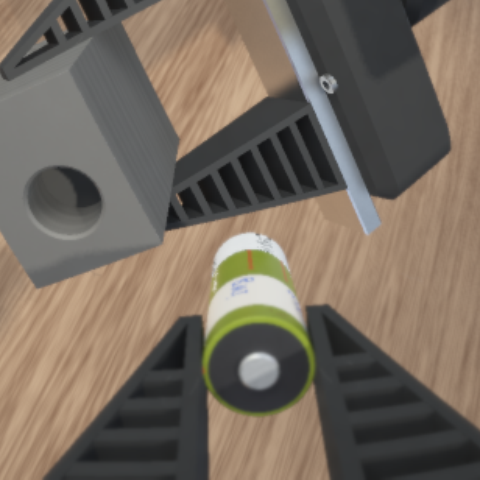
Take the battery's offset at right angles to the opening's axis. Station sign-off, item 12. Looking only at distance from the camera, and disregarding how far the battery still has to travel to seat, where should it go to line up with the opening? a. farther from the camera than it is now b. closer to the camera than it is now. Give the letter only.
b

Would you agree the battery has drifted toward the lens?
No

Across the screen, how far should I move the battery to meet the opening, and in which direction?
37.7 mm to the left

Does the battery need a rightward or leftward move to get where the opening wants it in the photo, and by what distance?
Leftward, 37.7 mm

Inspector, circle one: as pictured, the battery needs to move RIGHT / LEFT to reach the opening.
Left

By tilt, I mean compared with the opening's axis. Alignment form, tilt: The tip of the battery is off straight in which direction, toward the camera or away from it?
The tip is off straight by 17° away from the camera.

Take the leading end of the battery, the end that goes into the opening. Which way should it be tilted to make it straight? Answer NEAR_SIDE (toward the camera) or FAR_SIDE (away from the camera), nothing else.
NEAR_SIDE

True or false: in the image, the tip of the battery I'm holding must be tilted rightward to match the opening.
False

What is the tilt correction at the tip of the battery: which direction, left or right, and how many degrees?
Left, 4°
